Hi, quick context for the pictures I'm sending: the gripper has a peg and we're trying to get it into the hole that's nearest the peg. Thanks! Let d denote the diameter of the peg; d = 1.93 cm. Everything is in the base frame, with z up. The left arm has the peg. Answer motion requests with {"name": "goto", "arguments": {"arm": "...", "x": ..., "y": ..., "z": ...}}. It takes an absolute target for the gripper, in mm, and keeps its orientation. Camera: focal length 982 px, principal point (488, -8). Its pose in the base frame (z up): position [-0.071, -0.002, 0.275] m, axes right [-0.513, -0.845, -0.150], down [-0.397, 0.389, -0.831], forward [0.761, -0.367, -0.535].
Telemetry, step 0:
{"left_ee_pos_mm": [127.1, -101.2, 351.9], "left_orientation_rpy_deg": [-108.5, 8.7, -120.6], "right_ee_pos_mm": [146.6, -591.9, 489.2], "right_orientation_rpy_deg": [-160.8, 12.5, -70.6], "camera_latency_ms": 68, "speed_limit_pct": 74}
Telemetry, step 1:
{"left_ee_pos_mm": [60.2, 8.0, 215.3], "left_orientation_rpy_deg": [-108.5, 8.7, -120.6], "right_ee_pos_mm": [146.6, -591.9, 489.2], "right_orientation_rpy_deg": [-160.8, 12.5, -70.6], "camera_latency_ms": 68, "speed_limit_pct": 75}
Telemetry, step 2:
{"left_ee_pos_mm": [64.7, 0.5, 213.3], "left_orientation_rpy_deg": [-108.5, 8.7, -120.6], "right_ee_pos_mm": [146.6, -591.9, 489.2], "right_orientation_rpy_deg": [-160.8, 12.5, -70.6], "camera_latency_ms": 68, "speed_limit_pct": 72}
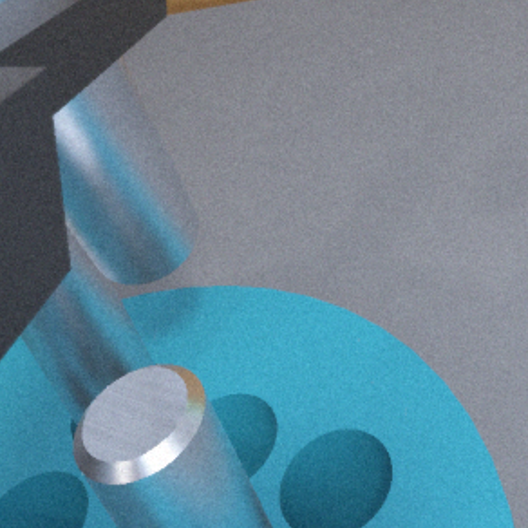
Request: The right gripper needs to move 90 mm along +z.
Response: {"name": "goto", "arguments": {"arm": "right", "x": 146.6, "y": -591.9, "z": 579.2}}
